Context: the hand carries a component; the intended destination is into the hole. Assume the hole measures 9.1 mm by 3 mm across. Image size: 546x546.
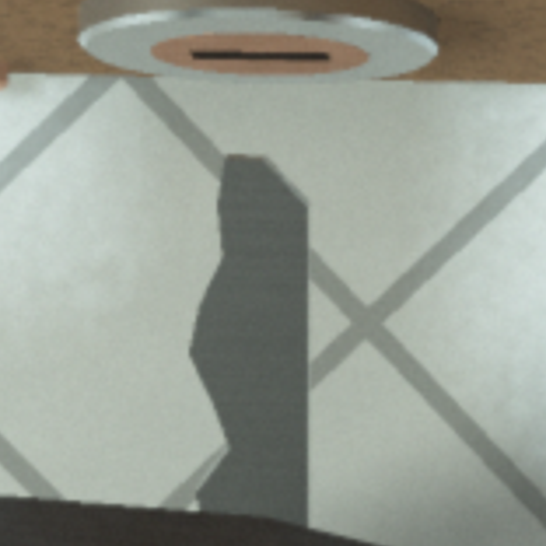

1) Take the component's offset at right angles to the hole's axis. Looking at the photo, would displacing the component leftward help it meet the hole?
No
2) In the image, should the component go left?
No
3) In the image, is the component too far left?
Yes
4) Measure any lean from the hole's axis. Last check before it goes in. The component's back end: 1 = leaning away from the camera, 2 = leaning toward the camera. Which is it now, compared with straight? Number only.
1
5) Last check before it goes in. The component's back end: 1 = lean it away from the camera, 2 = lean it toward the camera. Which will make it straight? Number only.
2
